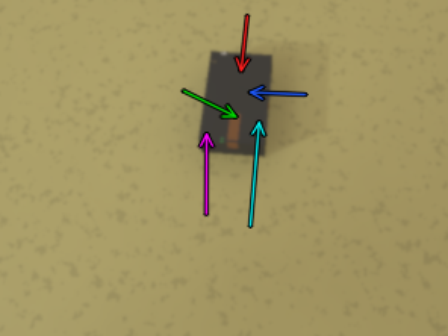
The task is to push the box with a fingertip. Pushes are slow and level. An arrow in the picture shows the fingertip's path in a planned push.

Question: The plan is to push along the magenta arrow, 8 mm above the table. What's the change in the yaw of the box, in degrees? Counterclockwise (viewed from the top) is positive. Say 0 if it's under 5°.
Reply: -7
